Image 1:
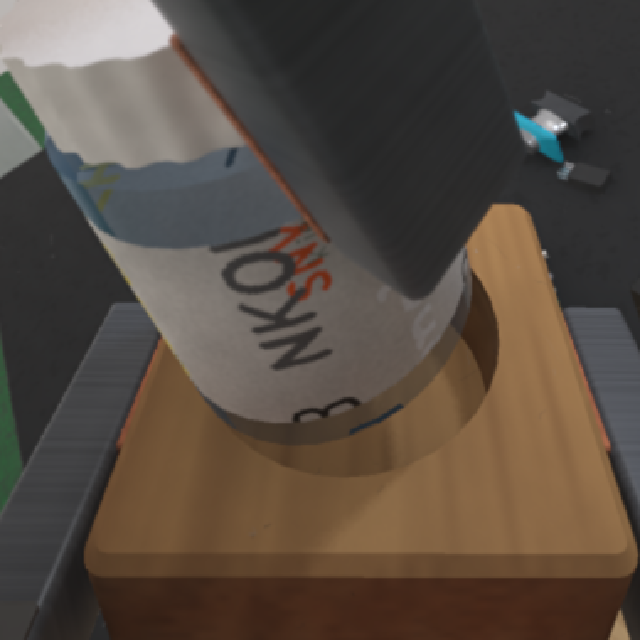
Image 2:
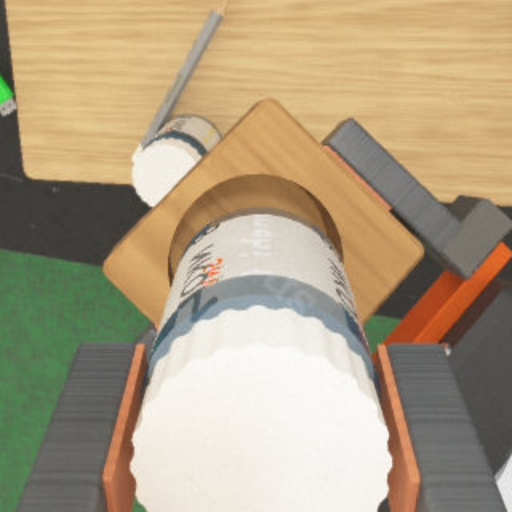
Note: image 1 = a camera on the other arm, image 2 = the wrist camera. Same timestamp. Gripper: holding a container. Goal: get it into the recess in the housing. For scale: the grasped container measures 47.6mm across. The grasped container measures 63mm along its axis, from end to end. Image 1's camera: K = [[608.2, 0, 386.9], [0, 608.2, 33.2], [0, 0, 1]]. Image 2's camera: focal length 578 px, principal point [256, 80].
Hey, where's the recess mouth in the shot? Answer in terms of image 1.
[351, 318]
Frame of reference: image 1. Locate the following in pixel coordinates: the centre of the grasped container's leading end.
[332, 298]
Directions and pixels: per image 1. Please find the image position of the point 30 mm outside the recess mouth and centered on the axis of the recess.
[351, 184]
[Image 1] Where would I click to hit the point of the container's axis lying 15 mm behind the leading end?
[307, 237]
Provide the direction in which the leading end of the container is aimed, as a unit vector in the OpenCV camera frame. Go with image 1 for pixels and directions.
[0.22, 0.85, 0.48]
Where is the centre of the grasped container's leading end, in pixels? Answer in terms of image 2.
[260, 285]
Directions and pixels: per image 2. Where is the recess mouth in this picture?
[257, 263]
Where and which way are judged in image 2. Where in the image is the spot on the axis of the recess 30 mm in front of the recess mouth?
[271, 291]
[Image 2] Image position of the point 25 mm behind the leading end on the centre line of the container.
[260, 337]
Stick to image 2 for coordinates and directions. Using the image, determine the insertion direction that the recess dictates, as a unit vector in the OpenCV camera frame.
[-0.11, 0.09, 0.99]
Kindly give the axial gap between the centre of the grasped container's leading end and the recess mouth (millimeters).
8
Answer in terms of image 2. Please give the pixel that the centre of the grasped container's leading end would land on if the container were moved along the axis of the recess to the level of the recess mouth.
[257, 278]
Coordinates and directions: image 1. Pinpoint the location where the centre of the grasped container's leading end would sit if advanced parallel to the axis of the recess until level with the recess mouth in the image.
[333, 333]
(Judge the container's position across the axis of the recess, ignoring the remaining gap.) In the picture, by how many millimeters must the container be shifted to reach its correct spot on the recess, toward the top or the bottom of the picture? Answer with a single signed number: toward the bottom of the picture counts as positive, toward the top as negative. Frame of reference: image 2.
-4 mm
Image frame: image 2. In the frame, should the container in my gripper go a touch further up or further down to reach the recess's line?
up
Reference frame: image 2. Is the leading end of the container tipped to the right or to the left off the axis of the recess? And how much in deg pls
7 degrees right
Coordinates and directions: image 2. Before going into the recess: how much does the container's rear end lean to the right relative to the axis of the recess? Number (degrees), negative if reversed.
-7
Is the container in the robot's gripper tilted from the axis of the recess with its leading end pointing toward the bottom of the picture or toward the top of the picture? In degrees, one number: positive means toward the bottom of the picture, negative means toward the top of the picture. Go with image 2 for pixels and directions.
-13
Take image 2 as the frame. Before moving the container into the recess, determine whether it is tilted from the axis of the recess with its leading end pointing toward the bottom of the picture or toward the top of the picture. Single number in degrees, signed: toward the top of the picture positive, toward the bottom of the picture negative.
13
